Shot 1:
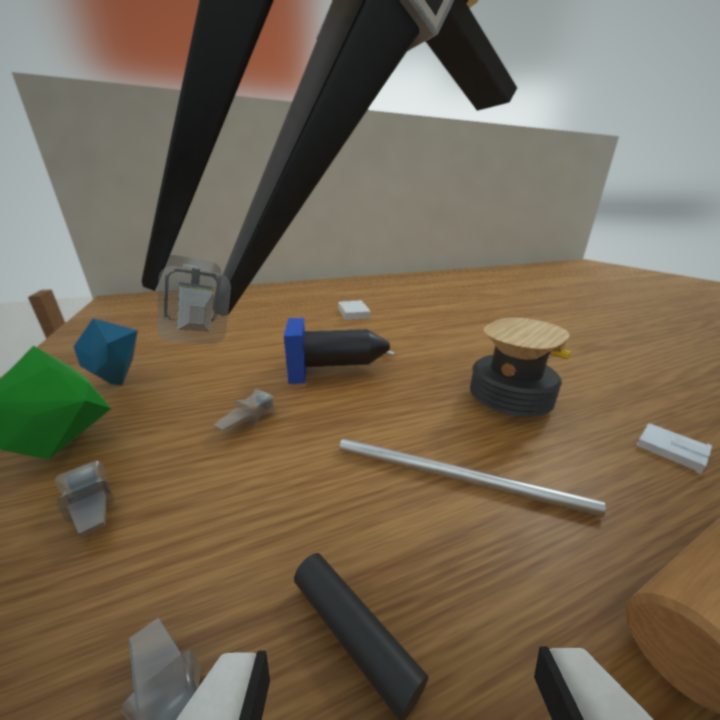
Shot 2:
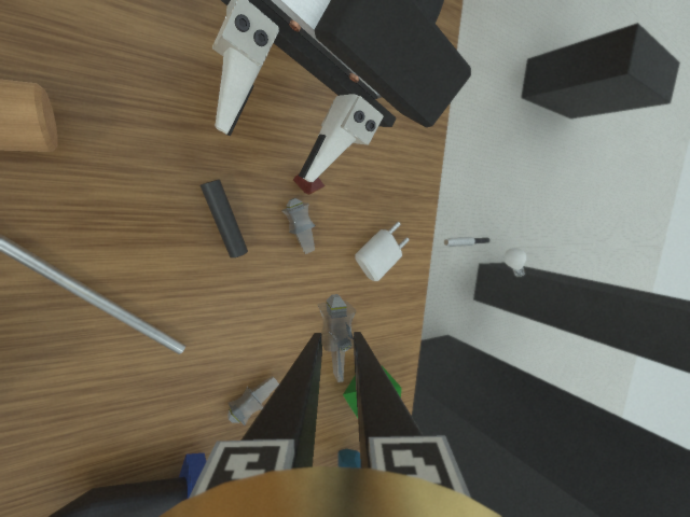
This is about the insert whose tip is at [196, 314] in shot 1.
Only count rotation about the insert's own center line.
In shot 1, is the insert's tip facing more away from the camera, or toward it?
toward
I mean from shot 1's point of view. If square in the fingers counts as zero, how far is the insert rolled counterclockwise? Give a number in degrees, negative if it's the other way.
16
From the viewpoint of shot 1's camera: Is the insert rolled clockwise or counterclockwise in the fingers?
counterclockwise
